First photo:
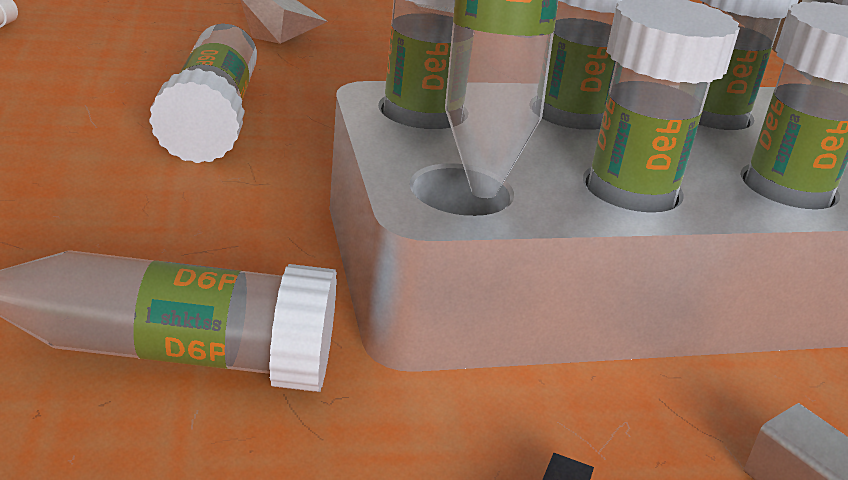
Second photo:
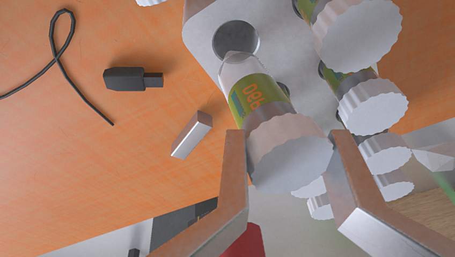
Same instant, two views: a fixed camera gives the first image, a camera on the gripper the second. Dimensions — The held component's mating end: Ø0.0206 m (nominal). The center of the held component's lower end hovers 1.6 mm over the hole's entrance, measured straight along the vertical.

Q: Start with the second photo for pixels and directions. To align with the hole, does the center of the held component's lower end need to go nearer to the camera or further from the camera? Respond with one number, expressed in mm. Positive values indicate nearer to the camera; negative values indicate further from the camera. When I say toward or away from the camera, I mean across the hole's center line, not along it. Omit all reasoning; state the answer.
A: 5

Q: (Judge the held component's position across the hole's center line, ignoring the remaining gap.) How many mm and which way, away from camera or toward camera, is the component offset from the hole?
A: 5 mm away from the camera.

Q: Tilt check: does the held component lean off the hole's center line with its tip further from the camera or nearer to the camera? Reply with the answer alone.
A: Further

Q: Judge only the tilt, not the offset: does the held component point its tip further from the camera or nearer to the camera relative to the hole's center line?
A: Further

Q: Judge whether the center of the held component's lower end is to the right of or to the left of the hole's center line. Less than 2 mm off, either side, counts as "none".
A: Left
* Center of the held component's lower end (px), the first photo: (483, 194)
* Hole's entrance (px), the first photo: (462, 188)
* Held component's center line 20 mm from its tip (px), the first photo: (494, 105)
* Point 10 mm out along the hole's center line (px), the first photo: (467, 148)
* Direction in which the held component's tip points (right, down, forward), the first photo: [-0.08, 0.92, 0.38]
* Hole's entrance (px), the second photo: (236, 43)
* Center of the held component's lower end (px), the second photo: (230, 55)
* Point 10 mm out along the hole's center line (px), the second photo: (238, 53)
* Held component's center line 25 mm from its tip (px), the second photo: (244, 81)
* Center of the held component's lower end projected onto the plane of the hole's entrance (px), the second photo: (230, 53)
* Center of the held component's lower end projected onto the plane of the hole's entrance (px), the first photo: (482, 200)

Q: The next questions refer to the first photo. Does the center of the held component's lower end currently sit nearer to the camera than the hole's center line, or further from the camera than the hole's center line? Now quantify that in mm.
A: 4 mm nearer
